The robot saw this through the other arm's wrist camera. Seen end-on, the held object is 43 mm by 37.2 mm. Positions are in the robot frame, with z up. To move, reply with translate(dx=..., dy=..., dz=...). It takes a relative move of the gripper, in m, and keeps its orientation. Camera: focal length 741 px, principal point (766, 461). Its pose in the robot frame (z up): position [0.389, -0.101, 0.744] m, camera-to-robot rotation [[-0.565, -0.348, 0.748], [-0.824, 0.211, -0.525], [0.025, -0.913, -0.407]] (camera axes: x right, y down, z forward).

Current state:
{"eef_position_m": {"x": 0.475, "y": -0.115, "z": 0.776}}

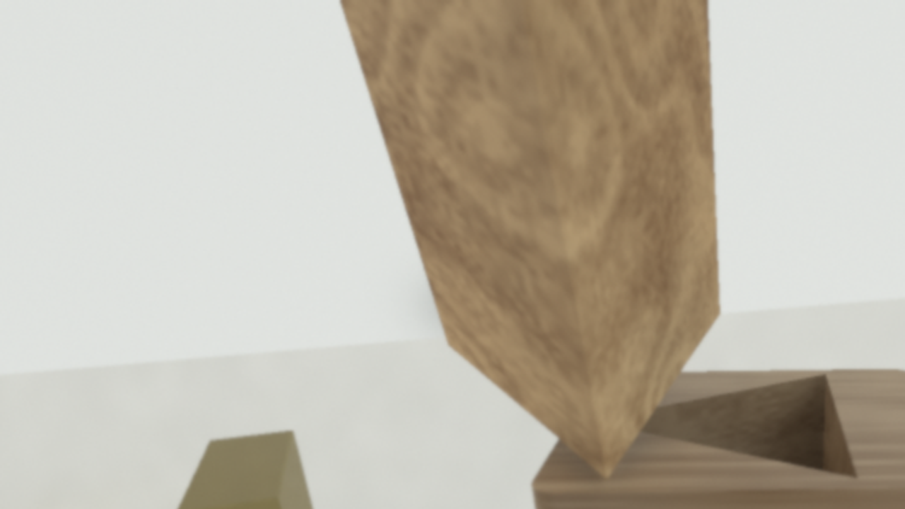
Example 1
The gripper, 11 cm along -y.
translate(dx=0.000, dy=-0.110, dz=0.000)

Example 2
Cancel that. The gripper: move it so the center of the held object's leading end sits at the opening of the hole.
translate(dx=-0.015, dy=-0.019, dz=-0.006)
